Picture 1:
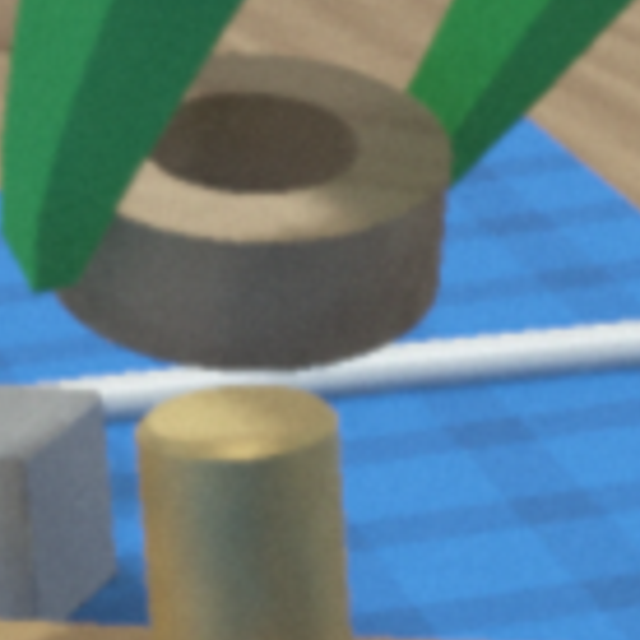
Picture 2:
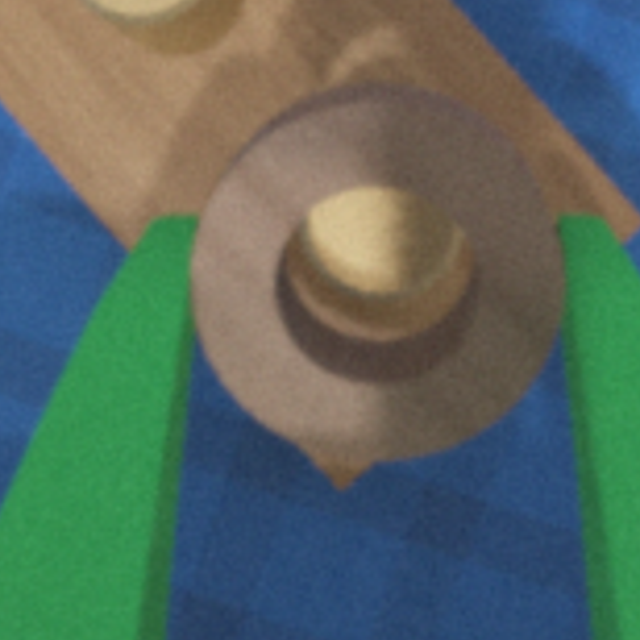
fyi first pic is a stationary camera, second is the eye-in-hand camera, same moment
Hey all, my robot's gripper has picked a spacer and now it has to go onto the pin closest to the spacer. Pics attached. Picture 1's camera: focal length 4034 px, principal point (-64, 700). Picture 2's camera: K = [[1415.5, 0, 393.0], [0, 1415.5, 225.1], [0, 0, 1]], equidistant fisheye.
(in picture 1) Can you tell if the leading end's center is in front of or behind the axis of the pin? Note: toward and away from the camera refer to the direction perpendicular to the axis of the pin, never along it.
in front
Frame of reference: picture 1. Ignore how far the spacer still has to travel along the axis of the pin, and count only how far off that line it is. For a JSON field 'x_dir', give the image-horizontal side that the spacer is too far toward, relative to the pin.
right
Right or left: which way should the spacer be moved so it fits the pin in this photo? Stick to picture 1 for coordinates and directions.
left
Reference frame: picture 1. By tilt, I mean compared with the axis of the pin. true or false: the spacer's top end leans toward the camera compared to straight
true
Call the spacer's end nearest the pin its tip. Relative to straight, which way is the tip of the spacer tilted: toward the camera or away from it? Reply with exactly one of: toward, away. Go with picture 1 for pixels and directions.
away
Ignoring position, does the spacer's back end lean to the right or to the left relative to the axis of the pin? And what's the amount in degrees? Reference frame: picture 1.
right, 6 degrees
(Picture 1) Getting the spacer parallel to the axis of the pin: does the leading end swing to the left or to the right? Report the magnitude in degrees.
right, 6 degrees
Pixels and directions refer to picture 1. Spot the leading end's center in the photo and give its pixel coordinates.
(242, 274)
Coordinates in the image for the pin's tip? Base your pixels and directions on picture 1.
(235, 413)
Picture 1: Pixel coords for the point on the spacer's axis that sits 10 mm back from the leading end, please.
(249, 158)
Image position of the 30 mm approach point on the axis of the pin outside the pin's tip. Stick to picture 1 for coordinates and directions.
(209, 36)
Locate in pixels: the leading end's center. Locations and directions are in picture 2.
(379, 251)
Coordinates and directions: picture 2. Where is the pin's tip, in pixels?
(381, 219)
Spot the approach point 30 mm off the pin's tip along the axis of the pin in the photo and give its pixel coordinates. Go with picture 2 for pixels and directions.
(382, 219)
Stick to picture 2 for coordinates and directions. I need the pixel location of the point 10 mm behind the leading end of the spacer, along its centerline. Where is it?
(377, 283)
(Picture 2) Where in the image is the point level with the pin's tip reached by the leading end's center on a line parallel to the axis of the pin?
(379, 248)
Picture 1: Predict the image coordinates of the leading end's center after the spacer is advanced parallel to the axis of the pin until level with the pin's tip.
(252, 422)
